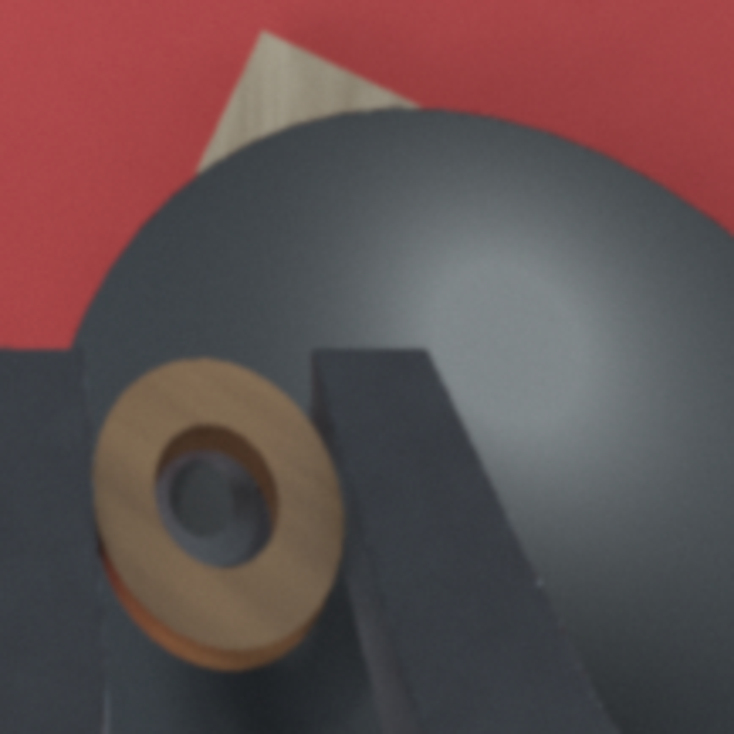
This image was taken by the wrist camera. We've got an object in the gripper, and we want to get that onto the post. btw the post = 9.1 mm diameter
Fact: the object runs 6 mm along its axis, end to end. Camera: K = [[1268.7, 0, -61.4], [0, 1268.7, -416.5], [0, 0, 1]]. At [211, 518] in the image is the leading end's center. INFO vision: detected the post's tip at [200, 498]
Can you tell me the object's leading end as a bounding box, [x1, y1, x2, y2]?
[93, 387, 333, 670]

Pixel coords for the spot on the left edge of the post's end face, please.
[169, 499]

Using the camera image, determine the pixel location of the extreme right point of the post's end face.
[232, 497]

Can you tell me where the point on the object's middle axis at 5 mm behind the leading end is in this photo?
[215, 497]

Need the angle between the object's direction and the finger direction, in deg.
65

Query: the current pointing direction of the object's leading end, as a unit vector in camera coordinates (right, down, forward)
[0.07, 0.79, 0.61]

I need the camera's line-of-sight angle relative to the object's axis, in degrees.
17

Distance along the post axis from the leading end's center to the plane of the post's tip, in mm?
Hard to tell when looking along the axis: roughly 0 to 7 mm. A look from the side would settle it.

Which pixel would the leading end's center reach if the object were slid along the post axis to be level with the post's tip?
[219, 521]

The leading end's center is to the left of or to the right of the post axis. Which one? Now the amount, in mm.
1.4 mm right

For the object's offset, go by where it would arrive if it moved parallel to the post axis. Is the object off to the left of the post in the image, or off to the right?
It's off to the right.

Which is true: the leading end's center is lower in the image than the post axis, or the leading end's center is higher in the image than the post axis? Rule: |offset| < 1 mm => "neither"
lower

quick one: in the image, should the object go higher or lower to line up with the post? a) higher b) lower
a

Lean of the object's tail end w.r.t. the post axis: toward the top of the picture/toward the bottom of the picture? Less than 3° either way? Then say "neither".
up

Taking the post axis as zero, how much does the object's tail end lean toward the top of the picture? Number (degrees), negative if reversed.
+12
